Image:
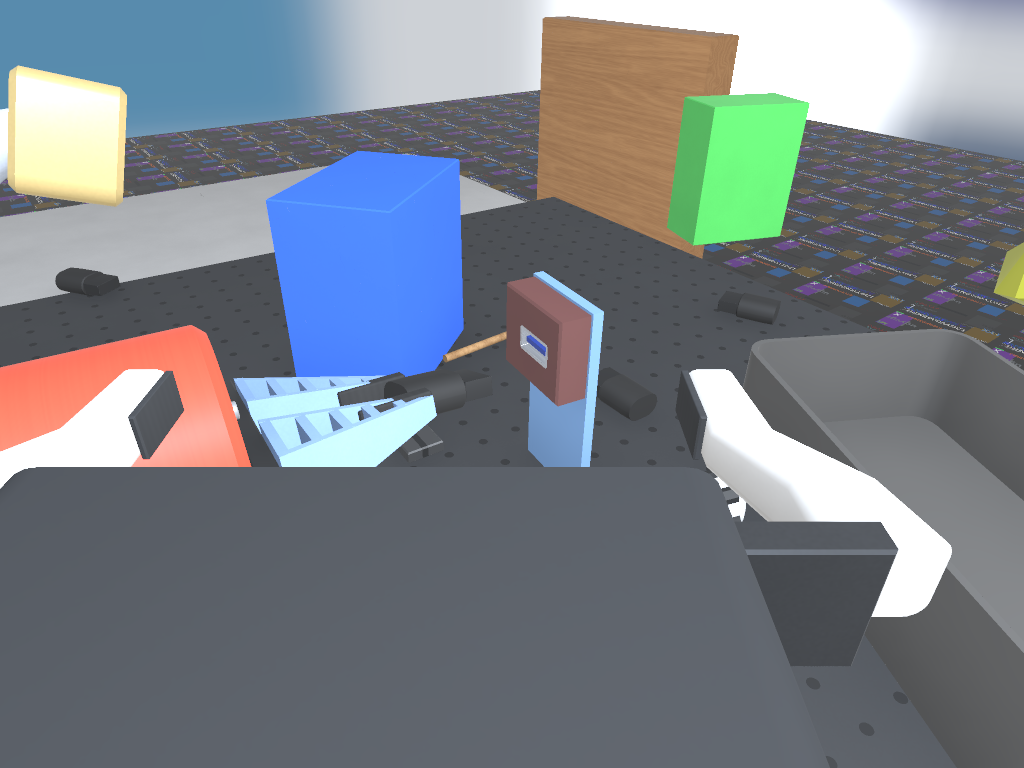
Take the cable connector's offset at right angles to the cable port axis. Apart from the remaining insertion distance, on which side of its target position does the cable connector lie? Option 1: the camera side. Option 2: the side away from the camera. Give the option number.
2

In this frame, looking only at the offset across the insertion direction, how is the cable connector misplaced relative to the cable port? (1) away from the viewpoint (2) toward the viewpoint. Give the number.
1

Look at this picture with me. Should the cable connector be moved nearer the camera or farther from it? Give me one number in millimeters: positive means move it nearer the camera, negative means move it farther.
+4.9 mm

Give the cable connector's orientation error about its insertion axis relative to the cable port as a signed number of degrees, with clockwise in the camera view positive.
-16°

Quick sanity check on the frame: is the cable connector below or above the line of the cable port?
Below

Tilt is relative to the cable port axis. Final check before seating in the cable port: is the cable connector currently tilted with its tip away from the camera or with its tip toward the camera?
It is tilted with its tip 12° away from the camera.

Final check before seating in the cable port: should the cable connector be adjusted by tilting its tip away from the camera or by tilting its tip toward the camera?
It should be adjusted by tilting its tip 12° toward the camera.
